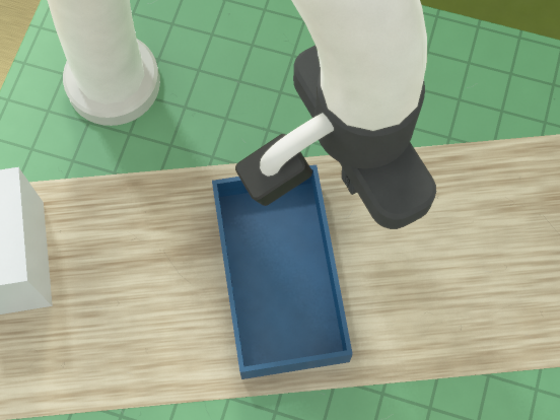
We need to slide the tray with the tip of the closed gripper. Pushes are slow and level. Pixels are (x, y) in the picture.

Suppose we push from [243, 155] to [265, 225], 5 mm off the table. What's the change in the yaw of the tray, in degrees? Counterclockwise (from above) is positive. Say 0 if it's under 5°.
0
